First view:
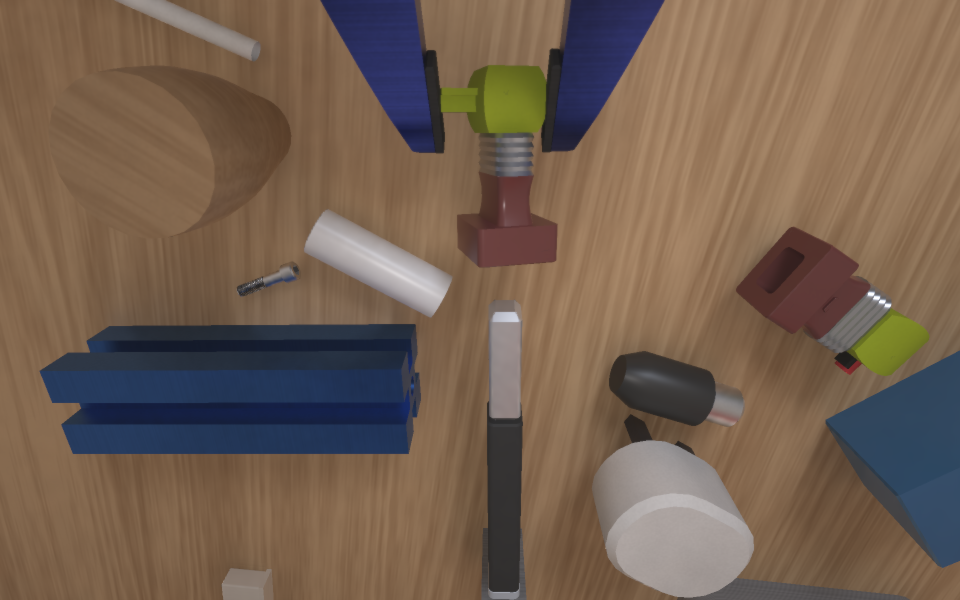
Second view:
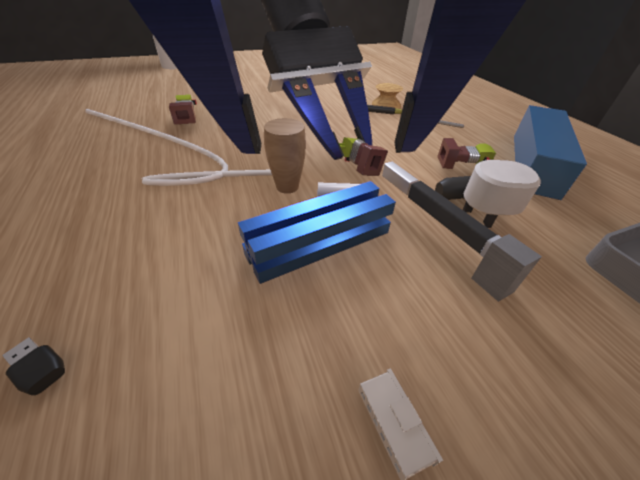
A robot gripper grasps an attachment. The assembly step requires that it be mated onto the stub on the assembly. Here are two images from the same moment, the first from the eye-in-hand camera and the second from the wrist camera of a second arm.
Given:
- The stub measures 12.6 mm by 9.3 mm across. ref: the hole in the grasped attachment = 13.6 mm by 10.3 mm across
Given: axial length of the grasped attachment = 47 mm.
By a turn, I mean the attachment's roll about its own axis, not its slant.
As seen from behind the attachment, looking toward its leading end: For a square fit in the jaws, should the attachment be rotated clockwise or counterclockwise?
Clockwise
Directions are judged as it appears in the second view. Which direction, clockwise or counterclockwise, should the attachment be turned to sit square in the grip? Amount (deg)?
Counterclockwise, 17°
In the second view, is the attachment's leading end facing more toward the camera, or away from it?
Toward
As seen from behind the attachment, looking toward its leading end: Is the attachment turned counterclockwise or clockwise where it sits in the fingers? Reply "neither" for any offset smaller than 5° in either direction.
Counterclockwise
